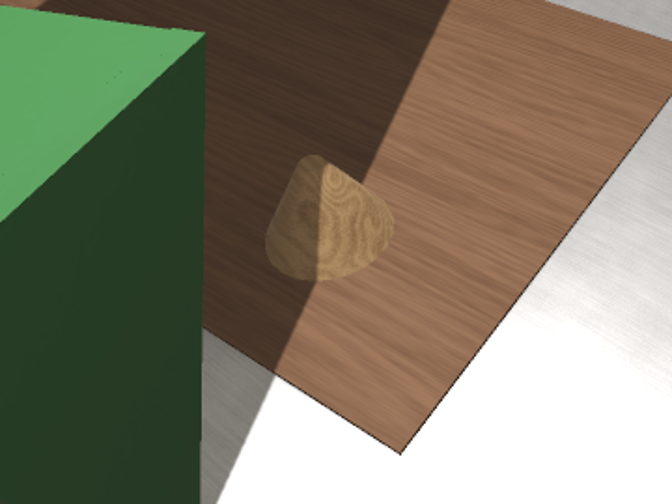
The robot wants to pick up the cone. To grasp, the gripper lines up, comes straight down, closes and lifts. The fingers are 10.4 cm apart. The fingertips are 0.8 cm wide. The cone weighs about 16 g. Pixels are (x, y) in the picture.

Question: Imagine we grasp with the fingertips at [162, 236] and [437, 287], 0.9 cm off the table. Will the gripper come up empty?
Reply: Yes.
